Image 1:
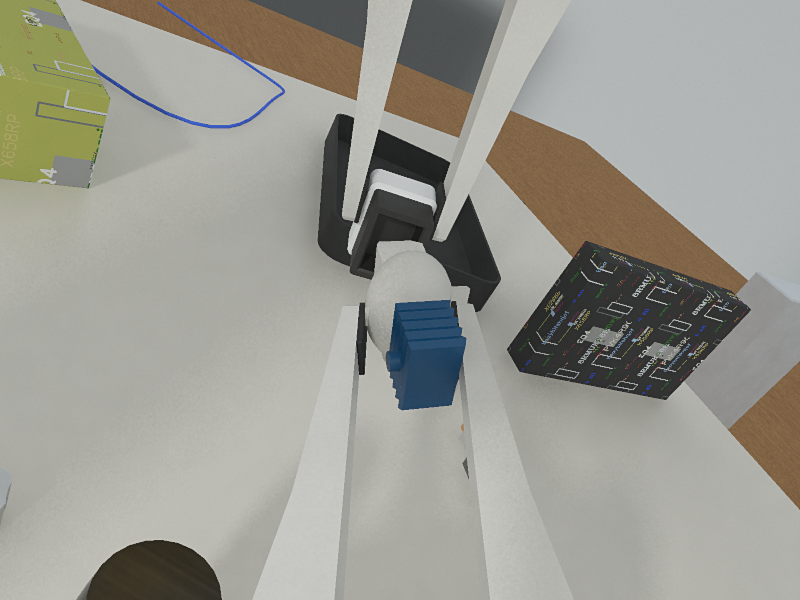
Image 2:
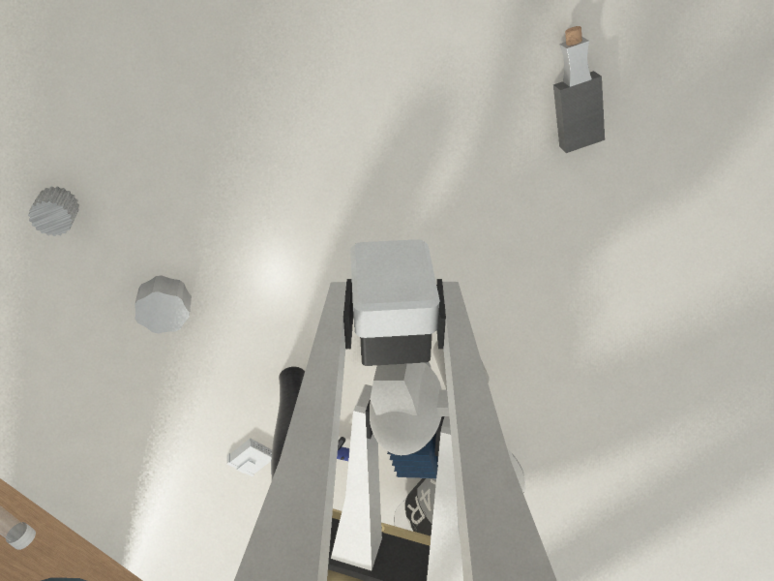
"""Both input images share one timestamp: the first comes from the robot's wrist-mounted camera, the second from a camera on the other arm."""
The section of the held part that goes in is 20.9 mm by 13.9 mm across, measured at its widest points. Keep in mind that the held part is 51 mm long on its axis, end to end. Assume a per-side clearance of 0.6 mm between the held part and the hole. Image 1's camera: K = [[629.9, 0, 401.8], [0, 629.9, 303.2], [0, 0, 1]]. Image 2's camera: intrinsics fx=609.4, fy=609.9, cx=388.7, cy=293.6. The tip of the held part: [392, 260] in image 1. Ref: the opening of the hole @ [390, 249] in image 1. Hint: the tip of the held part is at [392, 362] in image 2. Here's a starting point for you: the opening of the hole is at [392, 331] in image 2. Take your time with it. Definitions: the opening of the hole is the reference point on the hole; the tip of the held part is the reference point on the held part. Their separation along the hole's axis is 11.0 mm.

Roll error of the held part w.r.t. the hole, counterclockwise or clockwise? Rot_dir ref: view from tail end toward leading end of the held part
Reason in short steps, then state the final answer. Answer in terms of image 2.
Across its leading end, its midline runs from [377, 362] to [407, 362]
Matched to the hole, that would run from [377, 365] to [407, 359]
So it's rolled about 14° counterclockwise
Final answer: Counterclockwise
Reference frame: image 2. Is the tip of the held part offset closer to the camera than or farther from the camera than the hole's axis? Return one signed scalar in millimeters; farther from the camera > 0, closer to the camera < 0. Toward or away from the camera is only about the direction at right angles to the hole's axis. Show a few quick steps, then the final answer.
Image 2: leading end at [392, 362], hole at [392, 331]
Image 1: leading end at [392, 260], hole at [390, 249]
Let g be the gap along the axis, d the offset away from image 2's camera, and s the offset to the right in image 2
s ≈ -0.2 mm
In image 2 it looks 10.0 mm out along the axis: 0.71 g - 0.71 d = 10.0
In image 1 it looks 3.5 mm out along the axis: 0.55 g + 0.81 d + 0.21 s = 3.5
Solving: g = 11.0 mm, d = -3.1 mm
Final answer: -3.1
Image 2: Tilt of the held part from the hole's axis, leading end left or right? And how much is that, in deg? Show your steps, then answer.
Leading end at [392, 362]
50 mm back along its center line: [421, 450]
If it were straight, that would be at [392, 451]
The difference has a component of 28.3 px right
At about 2.65 px/mm, that's 28.3 / 2.65 = 10.7 mm
Its tail end leans asin(10.7 / 50) = 12° that way, so its leading end points left
Final answer: 12° left
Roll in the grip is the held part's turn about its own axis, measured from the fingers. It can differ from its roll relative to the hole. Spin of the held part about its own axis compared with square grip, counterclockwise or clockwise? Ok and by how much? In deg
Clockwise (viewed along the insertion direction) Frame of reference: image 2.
7° clockwise
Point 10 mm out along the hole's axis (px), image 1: [390, 266]
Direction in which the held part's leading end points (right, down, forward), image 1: [-0.21, -0.64, 0.73]
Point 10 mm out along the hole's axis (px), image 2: [392, 353]
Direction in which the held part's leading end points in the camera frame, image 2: [-0.22, -0.73, -0.64]
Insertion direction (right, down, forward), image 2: [-0.01, -0.75, -0.66]
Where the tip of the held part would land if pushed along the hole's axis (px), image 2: [392, 338]
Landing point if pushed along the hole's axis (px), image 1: [392, 242]
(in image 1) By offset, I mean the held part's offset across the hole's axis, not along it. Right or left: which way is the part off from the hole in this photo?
It's off to the right.
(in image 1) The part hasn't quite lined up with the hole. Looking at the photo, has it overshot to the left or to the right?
It has overshot to the right.
